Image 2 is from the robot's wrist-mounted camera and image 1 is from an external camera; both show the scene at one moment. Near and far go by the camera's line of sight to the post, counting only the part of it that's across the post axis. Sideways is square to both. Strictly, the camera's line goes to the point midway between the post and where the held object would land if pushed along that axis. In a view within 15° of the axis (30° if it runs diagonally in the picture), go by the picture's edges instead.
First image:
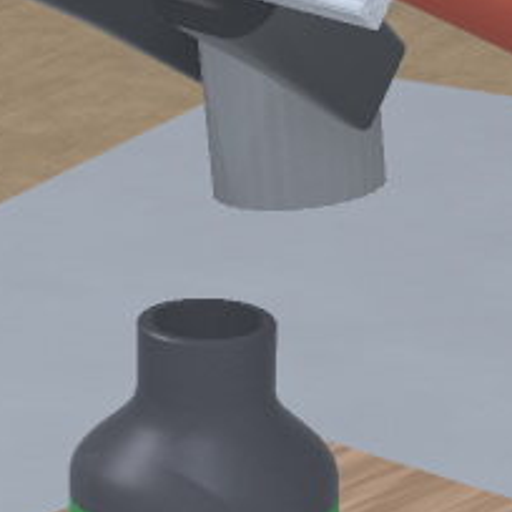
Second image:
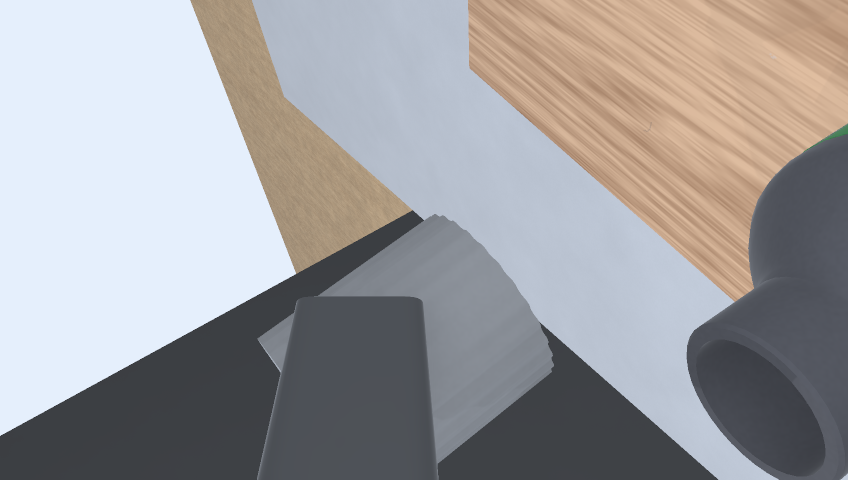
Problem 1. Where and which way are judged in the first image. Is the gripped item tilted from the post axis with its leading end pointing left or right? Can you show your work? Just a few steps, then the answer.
Leading end at (299, 187)
10 mm back along its center line: (294, 130)
If it were straight, that would be at (301, 130)
The difference has a component of 7.0 px left
At about 5.8 px/mm, that's 7.0 / 5.8 = 1.2 mm
Its rear end leans asin(1.2 / 10) = 7° that way, so its leading end points right
=> Right

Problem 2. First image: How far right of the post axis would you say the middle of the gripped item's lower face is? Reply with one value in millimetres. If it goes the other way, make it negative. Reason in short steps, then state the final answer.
Leading end at (299, 187), post at (207, 319)
Gap along the axis ≈ 11.6 mm
Pushed straight on, it lands at (297, 251)
Its miss has a component of 88.1 px right
Scale that way ≈ 5.88 px/mm
Offset = 88.1 / 5.88 = 15.0 mm
=> 15.0

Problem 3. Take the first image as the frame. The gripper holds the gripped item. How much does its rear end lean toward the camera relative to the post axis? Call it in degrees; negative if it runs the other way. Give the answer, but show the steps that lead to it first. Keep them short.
If it were straight, the gripped item would be seen about 73° from end-on
It's seen about 75° from end-on
Its rear end leans 75 - 73 = 2° away from the camera, so its leading end points toward the camera
=> -2

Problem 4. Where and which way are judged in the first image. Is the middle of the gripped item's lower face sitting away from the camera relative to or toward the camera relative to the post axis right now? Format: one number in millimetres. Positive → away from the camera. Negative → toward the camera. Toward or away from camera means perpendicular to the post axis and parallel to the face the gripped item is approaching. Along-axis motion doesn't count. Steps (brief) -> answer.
The first image: leading end at (299, 187), post at (207, 319)
The second image: leading end at (487, 295), post at (756, 407)
Let g be the gap along the axis, d the offset away from the first image's camera, and s the offset to the right in the first image
s ≈ 15.0 mm
In the first image it looks 23.2 mm out along the axis: 0.95 g + 0.33 d - 0.01 s = 23.2
In the second image it looks -35.8 mm across the axis (down is positive): -0.65 d - 0.76 s = -35.8
Solving: g = 11.5 mm, d = 37.5 mm
=> 37.5

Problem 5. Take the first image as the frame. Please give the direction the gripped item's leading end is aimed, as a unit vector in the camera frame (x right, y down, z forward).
[0.09, 0.90, 0.42]

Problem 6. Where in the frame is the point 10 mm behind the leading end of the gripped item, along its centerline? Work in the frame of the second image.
(436, 333)

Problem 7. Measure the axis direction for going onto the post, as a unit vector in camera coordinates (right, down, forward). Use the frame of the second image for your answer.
[0.83, -0.46, 0.31]

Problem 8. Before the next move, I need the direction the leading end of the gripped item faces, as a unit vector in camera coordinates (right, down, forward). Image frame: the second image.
[0.79, -0.56, 0.24]

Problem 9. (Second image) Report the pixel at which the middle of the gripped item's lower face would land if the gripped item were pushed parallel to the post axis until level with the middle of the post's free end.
(546, 259)
